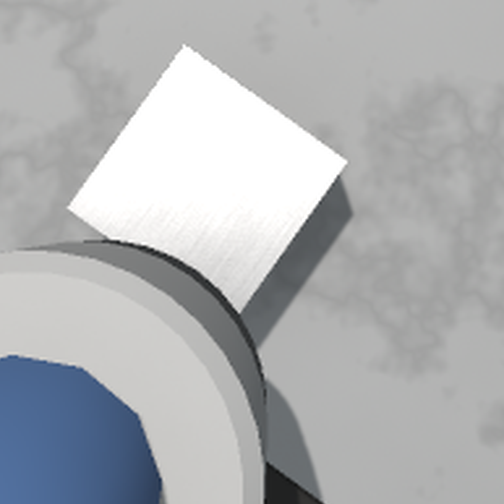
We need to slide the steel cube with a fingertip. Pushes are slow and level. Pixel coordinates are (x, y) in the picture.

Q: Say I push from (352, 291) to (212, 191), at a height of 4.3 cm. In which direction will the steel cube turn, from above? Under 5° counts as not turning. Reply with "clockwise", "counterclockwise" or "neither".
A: neither
